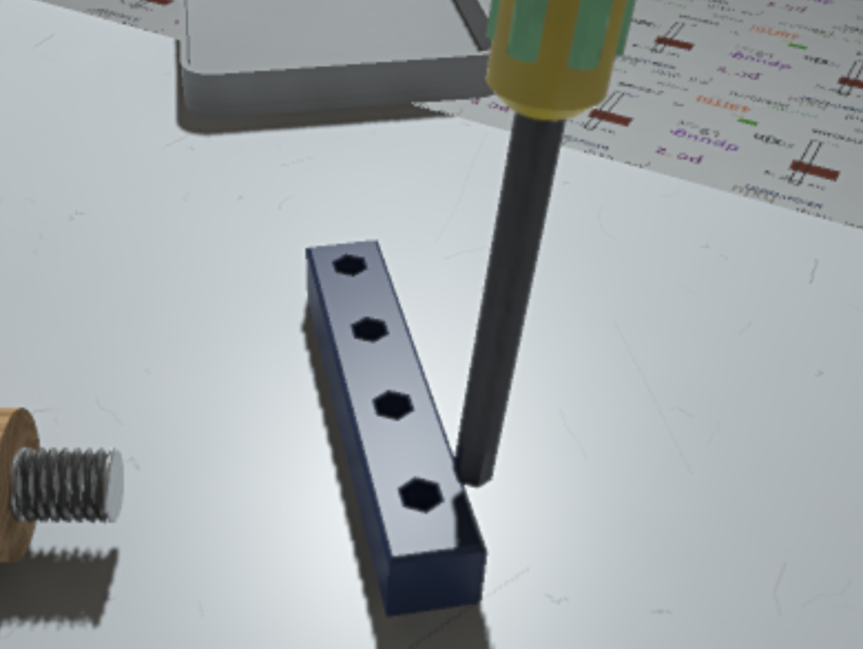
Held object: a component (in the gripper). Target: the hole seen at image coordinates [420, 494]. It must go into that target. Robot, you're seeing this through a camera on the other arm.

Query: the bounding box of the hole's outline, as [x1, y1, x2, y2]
[400, 479, 441, 511]
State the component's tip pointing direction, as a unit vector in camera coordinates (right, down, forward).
[-0.05, 0.82, 0.58]
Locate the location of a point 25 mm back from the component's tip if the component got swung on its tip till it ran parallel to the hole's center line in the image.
(480, 385)
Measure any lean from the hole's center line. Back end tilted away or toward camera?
away
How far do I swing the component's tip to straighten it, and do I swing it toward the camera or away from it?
4°, away from the camera
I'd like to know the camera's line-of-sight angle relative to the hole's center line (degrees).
41
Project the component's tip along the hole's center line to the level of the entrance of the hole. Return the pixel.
(470, 489)
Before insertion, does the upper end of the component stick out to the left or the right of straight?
right
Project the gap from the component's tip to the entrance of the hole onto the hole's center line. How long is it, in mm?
4 mm
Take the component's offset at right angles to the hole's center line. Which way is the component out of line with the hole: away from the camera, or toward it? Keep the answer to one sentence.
It is out of line away from the camera.
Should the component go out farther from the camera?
No
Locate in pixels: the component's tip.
(471, 475)
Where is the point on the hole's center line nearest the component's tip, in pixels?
(421, 481)
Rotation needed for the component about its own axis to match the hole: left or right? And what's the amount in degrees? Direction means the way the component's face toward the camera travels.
1 degree left
